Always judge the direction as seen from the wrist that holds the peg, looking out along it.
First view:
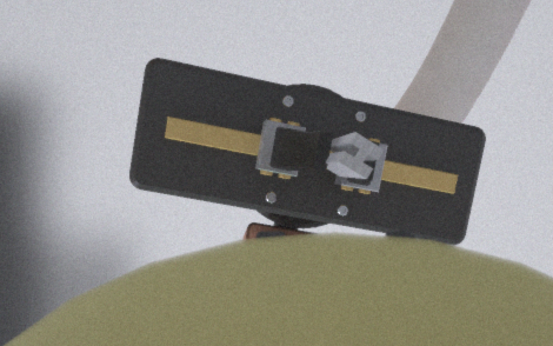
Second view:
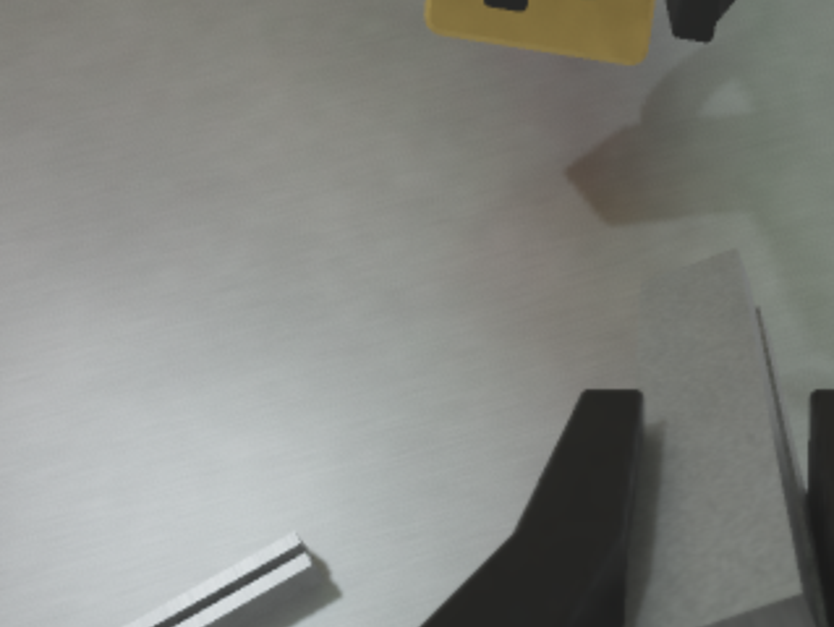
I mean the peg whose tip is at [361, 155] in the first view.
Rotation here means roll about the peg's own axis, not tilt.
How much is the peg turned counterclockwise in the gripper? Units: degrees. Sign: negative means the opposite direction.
20

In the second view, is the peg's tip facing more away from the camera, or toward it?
Away

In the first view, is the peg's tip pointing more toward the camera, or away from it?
Toward
